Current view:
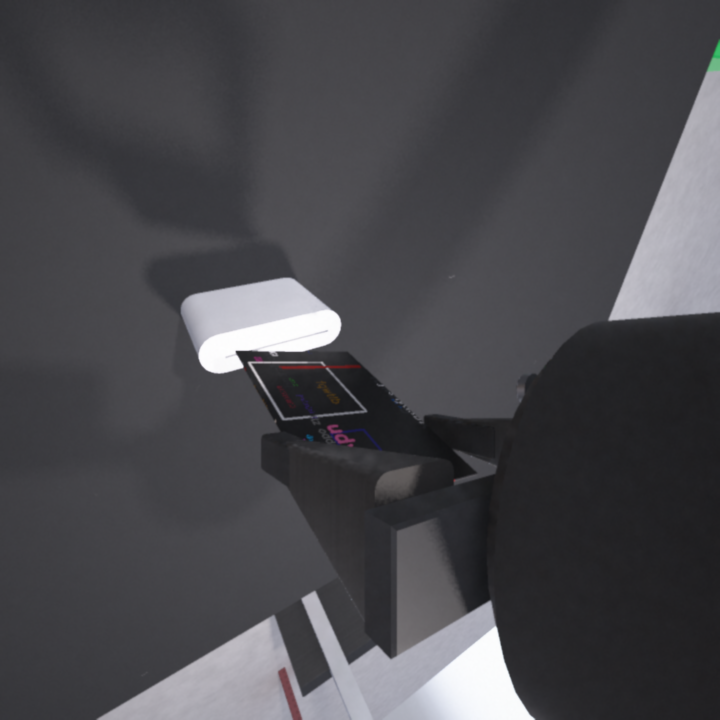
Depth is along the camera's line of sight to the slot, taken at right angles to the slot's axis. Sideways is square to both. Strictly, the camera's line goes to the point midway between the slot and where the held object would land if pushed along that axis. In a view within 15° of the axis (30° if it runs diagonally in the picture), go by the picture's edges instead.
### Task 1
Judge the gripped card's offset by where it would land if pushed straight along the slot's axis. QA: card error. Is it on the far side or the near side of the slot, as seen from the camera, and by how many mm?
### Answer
Near side, 7.8 mm
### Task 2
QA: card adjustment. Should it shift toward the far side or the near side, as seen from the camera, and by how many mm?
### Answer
Far side, 7.8 mm
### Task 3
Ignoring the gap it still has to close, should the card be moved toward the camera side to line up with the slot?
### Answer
No
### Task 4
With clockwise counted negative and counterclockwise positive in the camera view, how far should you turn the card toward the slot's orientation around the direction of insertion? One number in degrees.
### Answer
+18°
